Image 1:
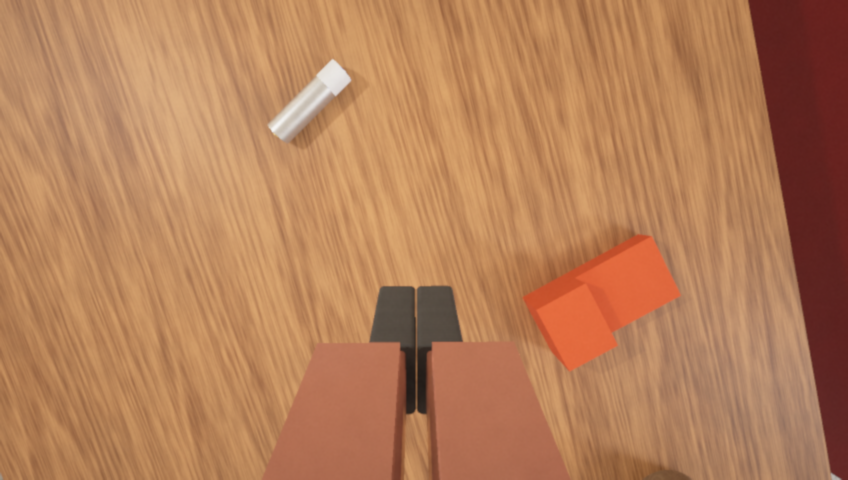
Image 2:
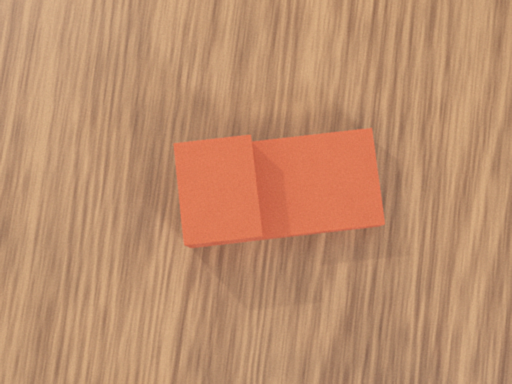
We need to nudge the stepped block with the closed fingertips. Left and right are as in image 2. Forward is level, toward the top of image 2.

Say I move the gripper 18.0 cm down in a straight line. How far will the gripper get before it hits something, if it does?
About 17.4 cm
